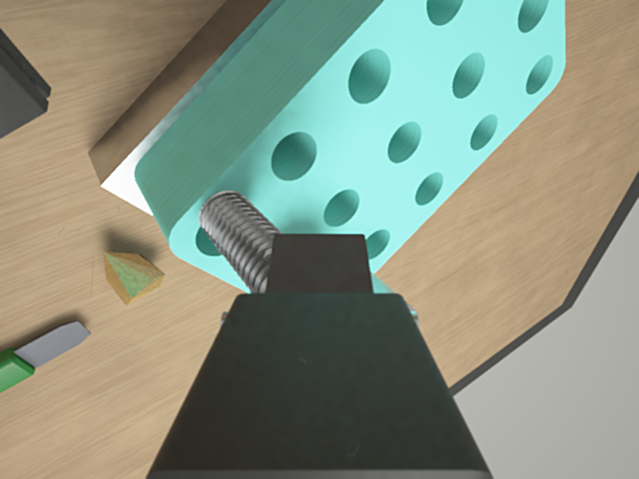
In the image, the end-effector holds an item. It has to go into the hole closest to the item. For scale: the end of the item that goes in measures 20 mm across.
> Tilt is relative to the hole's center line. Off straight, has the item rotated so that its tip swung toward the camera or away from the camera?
Away from the camera

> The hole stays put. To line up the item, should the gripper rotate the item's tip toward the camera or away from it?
Rotate the tip 2.2° toward the camera.

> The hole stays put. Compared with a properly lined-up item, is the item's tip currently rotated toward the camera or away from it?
The tip is rotated 2.2° away from the camera.

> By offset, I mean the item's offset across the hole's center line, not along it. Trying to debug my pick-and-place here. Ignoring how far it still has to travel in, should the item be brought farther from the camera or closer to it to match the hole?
Farther

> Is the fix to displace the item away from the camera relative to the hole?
Yes

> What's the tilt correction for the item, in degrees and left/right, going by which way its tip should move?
2.7° right

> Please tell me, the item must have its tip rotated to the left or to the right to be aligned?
To the right.

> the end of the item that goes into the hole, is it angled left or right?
left

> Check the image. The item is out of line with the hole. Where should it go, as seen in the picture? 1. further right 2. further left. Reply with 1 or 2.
2

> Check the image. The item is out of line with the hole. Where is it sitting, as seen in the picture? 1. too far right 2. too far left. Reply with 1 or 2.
1
